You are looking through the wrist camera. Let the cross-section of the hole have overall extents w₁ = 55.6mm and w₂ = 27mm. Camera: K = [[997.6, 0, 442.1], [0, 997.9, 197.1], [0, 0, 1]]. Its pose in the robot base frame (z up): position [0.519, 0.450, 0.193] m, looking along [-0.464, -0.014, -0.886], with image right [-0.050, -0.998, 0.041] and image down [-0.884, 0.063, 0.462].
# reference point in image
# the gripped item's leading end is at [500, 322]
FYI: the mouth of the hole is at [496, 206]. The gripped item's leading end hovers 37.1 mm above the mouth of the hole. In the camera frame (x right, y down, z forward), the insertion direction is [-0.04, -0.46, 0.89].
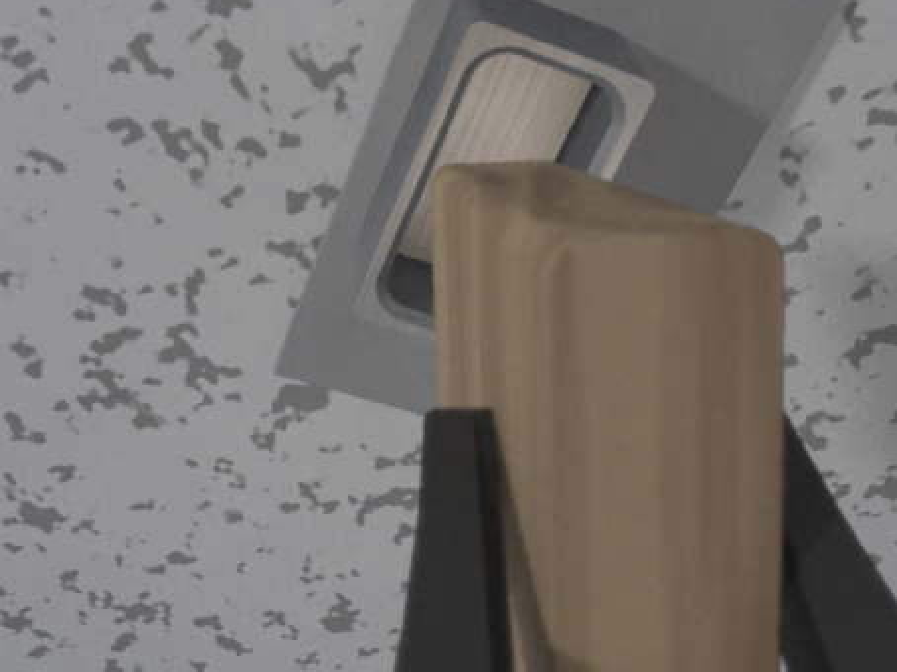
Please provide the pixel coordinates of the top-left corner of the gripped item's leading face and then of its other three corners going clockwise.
[432, 167], [559, 161], [564, 468], [442, 478]
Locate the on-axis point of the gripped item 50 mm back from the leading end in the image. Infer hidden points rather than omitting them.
[595, 439]
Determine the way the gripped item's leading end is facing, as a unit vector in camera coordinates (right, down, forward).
[-0.14, -0.12, 0.98]
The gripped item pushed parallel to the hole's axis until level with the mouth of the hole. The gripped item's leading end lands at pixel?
[481, 206]
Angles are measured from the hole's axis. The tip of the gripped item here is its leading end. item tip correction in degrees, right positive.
9
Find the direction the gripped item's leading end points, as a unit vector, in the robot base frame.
[-0.35, 0.12, -0.93]
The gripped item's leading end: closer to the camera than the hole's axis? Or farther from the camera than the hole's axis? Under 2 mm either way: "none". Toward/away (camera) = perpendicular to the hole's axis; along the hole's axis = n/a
none
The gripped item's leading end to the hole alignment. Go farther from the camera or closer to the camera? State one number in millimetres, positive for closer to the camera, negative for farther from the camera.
-0.5
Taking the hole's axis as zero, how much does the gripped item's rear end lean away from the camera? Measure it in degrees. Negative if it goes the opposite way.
-19
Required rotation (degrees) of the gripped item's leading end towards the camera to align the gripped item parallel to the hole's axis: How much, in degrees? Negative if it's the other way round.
19
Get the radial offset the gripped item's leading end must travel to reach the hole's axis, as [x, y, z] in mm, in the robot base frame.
[-0.2, -2.8, 0.0]
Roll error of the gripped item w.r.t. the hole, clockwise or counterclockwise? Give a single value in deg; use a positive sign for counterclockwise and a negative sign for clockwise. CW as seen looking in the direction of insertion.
21
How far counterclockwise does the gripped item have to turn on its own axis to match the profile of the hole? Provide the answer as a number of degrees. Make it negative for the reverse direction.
-21
